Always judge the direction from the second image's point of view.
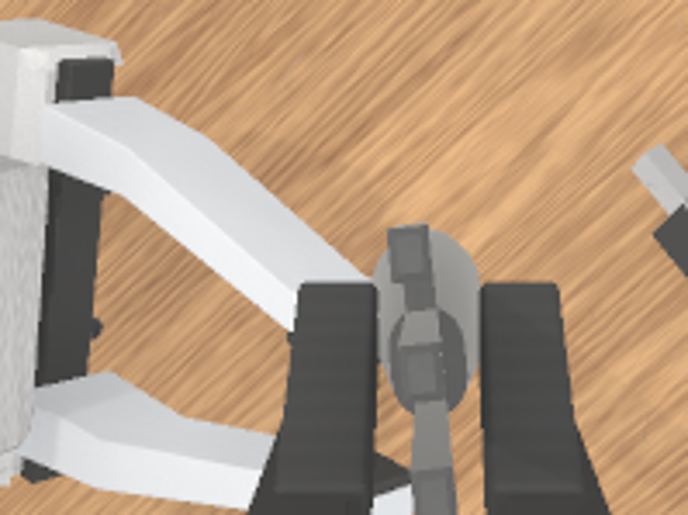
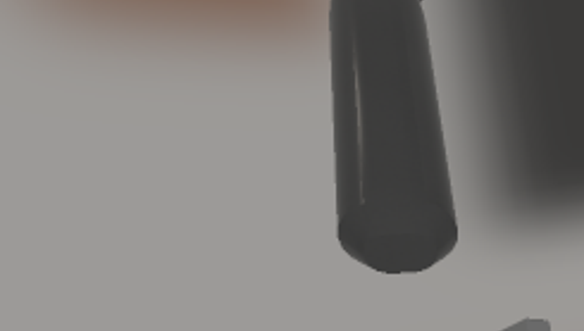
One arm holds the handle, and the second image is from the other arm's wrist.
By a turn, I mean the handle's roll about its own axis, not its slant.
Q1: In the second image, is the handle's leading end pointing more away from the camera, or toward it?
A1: Toward
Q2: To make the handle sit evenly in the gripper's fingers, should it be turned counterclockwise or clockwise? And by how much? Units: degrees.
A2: Counterclockwise, 6°
